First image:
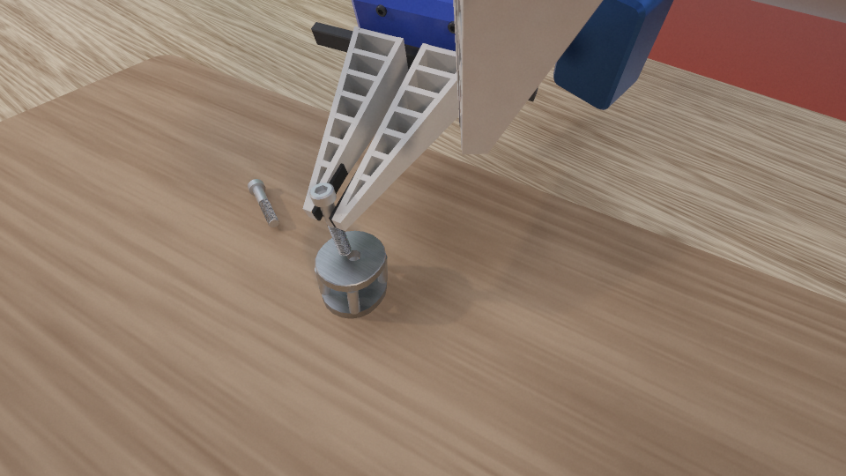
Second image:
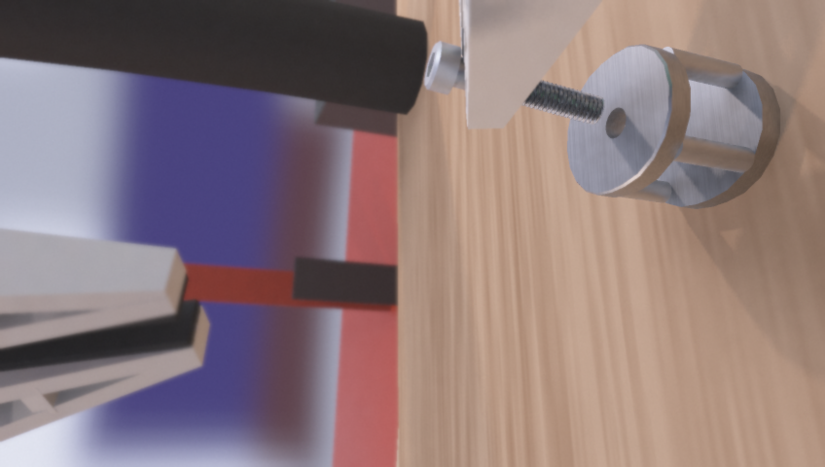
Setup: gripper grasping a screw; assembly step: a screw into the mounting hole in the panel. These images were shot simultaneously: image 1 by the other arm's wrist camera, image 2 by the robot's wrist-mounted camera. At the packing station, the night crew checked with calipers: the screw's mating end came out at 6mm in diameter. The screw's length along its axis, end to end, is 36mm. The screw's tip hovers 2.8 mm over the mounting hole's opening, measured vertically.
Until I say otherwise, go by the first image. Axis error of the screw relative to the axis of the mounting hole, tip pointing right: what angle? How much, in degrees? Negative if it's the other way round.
9
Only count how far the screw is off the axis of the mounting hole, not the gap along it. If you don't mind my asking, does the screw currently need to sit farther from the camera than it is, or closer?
closer
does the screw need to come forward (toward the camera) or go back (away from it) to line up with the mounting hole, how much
forward, 1 mm
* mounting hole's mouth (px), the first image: (353, 255)
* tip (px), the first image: (345, 251)
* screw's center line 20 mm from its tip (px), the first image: (332, 219)
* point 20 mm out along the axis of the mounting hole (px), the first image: (350, 224)
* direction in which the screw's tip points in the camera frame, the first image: [0.11, 0.66, 0.74]
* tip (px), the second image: (597, 111)
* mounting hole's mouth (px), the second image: (615, 123)
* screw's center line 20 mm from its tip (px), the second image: (507, 86)
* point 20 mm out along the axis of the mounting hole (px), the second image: (529, 106)
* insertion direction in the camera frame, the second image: [0.94, 0.09, 0.32]
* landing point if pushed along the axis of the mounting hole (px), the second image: (608, 113)
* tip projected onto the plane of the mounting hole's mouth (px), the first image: (345, 255)
